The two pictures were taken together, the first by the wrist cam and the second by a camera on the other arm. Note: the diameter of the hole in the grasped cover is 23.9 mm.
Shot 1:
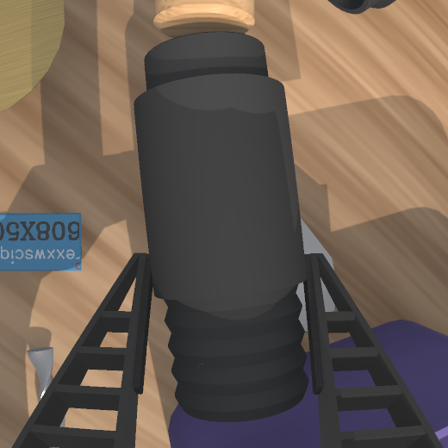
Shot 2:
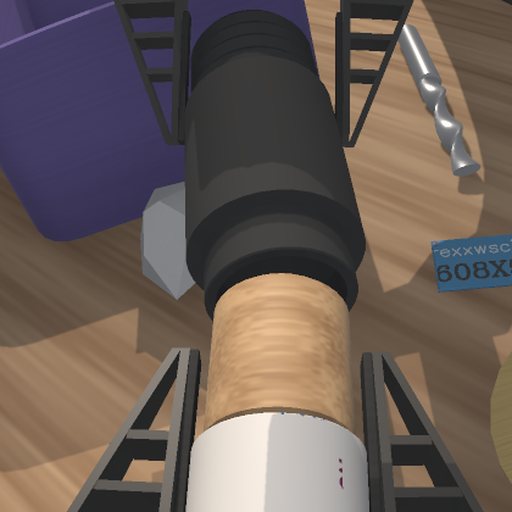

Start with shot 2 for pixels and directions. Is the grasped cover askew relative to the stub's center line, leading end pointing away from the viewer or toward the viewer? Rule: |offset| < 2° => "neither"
away
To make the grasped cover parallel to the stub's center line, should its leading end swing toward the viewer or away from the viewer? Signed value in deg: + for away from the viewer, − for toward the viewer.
-3
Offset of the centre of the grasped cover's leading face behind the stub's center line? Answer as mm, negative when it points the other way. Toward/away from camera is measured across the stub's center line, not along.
3.0
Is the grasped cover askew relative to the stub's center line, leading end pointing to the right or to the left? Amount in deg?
6° right
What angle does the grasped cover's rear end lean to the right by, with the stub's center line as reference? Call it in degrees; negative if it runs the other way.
-6
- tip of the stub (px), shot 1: [203, 28]
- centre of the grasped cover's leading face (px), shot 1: [204, 54]
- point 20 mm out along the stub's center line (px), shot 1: [203, 112]
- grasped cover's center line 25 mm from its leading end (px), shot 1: [216, 158]
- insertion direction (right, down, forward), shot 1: [0.00, -1.00, -0.09]
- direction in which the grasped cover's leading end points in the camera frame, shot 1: [-0.11, -0.99, -0.05]
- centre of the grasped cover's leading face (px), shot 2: [282, 299]
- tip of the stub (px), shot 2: [281, 312]
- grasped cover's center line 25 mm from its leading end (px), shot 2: [269, 202]
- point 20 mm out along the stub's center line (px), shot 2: [283, 231]
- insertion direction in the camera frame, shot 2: [-0.02, 0.81, -0.59]
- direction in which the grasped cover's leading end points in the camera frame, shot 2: [0.09, 0.83, -0.55]
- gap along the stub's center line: 5.4 mm
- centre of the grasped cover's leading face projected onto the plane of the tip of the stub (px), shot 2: [281, 323]
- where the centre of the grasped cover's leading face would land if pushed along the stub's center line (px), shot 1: [204, 32]
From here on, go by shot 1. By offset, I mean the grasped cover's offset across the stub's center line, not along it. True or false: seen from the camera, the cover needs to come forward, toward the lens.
True
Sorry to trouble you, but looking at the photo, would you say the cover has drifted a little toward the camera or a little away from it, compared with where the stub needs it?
away
